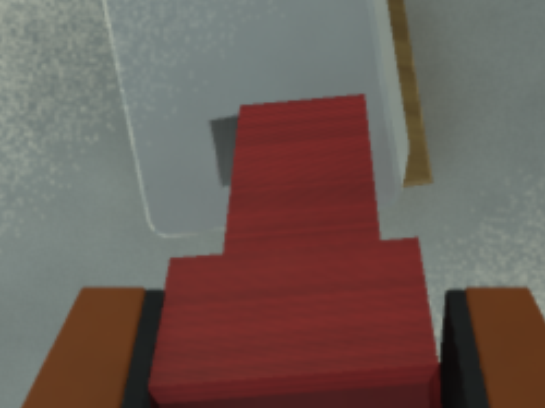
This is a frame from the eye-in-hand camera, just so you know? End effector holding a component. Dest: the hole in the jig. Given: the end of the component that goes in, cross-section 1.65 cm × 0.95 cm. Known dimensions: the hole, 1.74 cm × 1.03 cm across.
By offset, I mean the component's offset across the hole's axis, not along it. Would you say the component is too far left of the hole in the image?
No

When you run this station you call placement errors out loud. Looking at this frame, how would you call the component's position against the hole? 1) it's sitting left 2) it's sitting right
2

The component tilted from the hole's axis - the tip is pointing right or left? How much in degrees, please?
7.1 deg left

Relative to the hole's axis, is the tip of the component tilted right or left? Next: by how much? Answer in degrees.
7.1 deg left

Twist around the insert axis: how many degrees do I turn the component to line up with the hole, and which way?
5.1°, counterclockwise

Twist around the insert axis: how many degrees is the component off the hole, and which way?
5.1°, clockwise

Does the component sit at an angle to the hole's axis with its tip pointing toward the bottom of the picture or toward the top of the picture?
Up

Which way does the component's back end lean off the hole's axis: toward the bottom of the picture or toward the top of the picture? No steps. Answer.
Down

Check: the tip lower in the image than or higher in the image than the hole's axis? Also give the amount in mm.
4.9 mm higher

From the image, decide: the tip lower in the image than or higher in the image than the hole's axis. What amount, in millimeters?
4.9 mm higher

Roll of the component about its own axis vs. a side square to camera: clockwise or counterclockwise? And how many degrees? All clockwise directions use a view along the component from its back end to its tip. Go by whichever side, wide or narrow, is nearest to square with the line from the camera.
5.8 deg counterclockwise
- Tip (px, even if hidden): (305, 128)
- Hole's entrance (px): (272, 146)
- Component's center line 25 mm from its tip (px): (306, 235)
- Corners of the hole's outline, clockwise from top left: (209, 120), (324, 103), (335, 171), (222, 187)
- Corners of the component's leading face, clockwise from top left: (244, 106), (360, 96), (365, 150), (252, 160)
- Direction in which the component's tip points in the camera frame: [0.00, -0.52, 0.85]
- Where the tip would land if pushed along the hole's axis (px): (317, 114)
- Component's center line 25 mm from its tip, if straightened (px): (276, 165)
